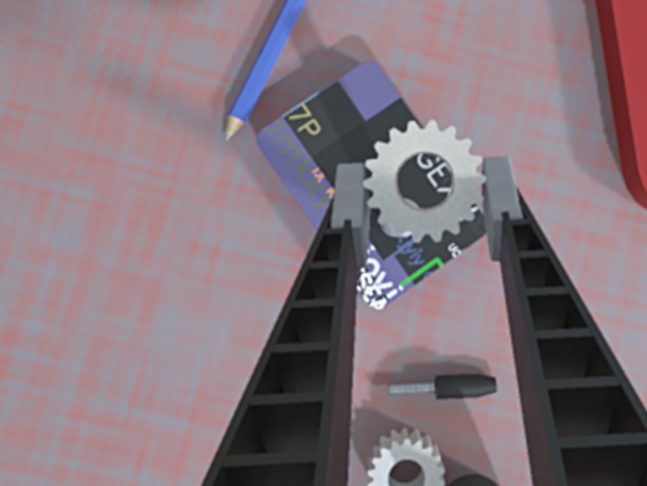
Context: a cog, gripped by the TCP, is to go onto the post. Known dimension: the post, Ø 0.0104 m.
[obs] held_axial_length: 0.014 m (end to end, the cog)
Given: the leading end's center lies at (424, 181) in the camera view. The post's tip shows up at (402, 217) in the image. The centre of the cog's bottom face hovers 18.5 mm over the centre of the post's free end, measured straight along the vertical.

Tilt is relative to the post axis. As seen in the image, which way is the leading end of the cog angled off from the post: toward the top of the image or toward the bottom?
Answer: top
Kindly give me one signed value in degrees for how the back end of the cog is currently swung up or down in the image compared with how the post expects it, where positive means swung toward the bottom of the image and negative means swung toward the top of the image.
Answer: +5.1°
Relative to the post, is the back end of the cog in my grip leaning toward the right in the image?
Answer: No
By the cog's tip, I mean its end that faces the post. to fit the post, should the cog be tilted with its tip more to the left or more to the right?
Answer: left
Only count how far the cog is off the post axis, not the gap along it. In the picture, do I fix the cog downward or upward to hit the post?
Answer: Fix it downward in the picture.
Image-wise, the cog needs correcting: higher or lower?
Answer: Lower
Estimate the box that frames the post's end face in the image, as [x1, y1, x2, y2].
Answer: [387, 202, 417, 232]
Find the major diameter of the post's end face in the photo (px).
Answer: 30 px
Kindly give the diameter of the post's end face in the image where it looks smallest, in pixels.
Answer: 30 px
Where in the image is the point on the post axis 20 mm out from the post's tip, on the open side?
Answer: (406, 215)
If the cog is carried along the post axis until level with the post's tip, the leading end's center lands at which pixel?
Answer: (419, 186)
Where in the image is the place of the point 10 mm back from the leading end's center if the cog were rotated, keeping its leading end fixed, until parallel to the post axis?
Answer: (428, 177)
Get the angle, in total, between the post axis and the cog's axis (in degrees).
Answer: 6.9 deg
